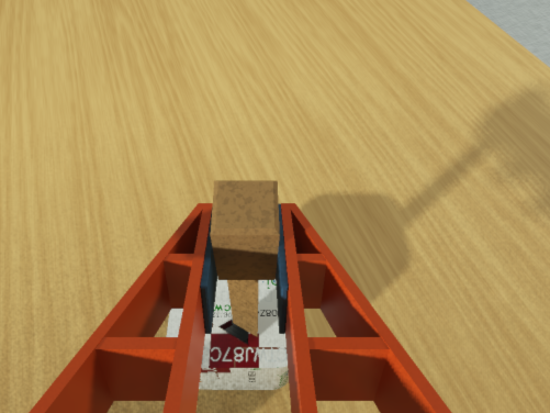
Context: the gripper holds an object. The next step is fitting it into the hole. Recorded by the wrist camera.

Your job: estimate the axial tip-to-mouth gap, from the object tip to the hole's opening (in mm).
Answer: 0.2

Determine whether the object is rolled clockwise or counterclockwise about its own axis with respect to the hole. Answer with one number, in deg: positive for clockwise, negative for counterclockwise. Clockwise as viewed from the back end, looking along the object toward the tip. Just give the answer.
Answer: 0

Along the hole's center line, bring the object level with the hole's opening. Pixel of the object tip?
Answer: [249, 323]

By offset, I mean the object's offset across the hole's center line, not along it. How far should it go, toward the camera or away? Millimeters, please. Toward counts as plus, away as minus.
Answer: +0.8 mm

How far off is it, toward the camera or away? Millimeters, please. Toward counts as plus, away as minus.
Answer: -0.8 mm

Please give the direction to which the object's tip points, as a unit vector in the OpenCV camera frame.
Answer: [0.00, 0.58, 0.82]

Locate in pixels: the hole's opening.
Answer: [238, 326]

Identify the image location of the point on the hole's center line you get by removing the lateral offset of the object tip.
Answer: [238, 326]

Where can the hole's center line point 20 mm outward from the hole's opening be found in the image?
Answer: [236, 306]

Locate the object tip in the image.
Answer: [249, 323]
